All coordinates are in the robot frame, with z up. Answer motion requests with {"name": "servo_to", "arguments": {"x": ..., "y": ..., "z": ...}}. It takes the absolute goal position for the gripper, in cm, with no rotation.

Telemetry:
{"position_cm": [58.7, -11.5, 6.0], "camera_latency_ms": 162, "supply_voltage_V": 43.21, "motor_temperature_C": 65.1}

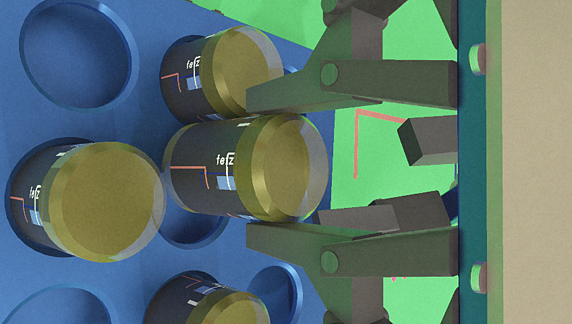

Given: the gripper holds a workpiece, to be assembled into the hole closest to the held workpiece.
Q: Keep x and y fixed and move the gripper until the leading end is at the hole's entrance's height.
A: {"name": "servo_to", "arguments": {"x": 58.7, "y": -11.5, "z": 5.2}}

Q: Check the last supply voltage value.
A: 43.21 V
